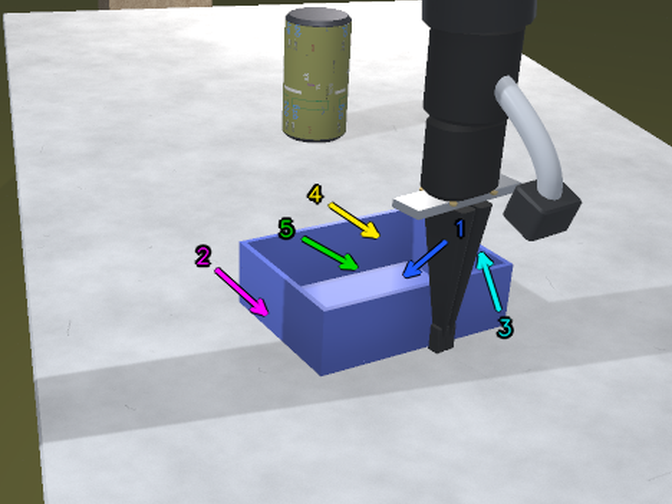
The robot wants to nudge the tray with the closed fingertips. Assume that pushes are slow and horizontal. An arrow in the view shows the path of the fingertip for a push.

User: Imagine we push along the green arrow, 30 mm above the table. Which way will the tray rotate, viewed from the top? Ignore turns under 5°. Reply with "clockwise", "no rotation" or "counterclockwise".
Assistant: no rotation
